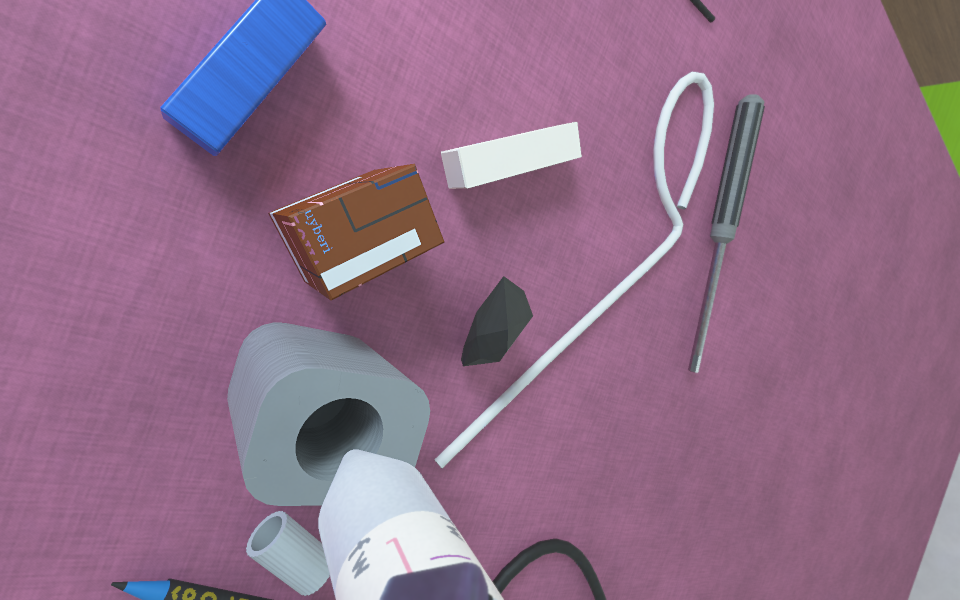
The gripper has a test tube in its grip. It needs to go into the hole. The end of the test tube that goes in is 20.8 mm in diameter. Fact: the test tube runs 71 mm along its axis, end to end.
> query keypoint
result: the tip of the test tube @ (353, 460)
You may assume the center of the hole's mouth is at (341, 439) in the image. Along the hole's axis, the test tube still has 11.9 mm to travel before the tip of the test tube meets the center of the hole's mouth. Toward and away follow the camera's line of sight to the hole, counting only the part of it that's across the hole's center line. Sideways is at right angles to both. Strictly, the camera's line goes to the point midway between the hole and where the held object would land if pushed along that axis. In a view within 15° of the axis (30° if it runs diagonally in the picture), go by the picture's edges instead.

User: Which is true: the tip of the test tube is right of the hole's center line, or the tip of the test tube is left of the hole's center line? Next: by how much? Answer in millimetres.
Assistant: 0 mm

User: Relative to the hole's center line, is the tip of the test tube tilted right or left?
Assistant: Right

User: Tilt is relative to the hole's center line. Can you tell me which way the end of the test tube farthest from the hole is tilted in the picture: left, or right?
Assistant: Left

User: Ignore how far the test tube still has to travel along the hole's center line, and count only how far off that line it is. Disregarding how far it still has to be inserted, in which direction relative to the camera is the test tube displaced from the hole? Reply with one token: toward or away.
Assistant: toward

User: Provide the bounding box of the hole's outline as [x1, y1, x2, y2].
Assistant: [295, 398, 383, 480]

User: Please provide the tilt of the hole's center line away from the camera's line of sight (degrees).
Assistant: 31 degrees

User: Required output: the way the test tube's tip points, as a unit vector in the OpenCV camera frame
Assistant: [-0.46, -0.20, 0.86]

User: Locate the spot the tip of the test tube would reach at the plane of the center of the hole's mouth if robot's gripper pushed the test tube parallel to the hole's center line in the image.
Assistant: (339, 437)
